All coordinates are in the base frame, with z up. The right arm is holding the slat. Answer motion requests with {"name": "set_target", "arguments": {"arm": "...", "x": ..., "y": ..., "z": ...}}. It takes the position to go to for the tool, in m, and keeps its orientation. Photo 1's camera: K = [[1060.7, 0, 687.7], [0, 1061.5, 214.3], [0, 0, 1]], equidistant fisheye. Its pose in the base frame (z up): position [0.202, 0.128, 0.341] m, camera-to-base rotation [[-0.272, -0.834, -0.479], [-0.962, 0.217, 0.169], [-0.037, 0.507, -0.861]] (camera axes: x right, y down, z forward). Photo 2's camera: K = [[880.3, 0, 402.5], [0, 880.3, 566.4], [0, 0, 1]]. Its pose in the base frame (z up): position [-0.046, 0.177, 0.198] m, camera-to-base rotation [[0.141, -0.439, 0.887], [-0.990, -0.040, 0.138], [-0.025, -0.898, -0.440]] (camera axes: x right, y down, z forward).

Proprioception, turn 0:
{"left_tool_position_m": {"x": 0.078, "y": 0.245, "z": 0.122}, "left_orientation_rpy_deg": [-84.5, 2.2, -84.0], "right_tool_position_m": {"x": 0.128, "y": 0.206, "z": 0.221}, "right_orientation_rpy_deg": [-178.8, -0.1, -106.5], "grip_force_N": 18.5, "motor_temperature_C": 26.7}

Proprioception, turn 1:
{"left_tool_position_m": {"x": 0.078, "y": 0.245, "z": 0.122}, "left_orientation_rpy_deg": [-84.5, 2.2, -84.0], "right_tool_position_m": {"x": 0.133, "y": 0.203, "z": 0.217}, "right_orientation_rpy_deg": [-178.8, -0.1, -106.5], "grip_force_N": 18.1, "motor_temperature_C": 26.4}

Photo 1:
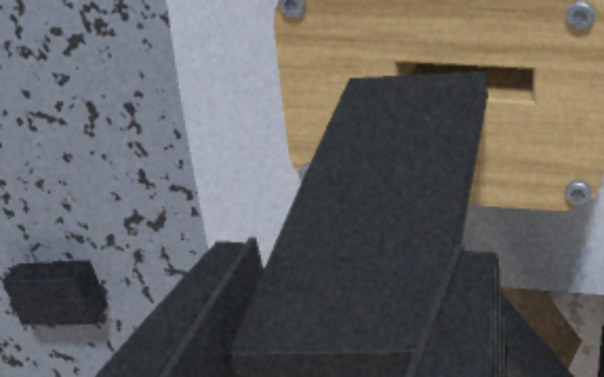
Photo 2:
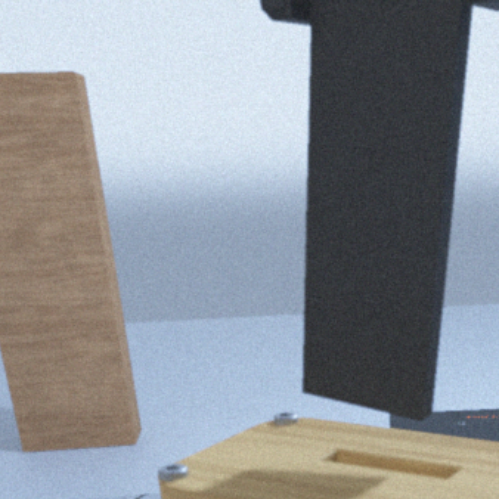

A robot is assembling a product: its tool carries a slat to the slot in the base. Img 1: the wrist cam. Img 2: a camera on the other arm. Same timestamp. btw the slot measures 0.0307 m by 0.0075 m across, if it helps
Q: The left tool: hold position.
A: {"name": "set_target", "arguments": {"arm": "left", "x": 0.078, "y": 0.245, "z": 0.122}}

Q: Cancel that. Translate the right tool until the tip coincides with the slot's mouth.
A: {"name": "set_target", "arguments": {"arm": "right", "x": 0.127, "y": 0.198, "z": 0.206}}
